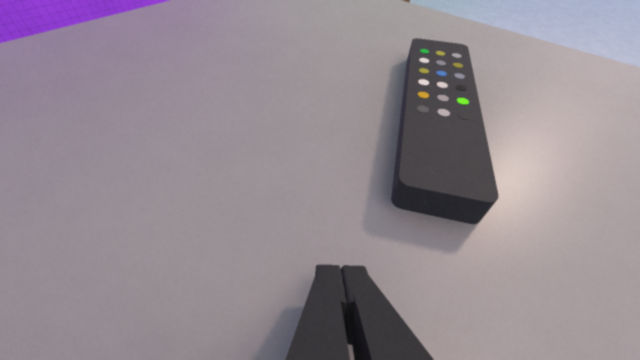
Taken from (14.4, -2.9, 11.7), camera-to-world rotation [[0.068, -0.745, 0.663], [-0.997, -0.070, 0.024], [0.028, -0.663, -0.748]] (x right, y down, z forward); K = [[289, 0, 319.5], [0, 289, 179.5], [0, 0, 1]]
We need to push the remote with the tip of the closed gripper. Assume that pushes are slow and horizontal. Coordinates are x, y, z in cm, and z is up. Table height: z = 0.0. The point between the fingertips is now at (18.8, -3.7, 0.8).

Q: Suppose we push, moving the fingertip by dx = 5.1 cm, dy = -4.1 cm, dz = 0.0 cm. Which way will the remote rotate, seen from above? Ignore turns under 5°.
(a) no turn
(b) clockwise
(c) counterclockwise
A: a

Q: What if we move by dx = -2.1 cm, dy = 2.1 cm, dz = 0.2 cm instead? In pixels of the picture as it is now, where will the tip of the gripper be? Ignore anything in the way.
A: (274, 336)

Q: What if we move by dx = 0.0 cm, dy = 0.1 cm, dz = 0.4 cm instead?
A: (338, 277)
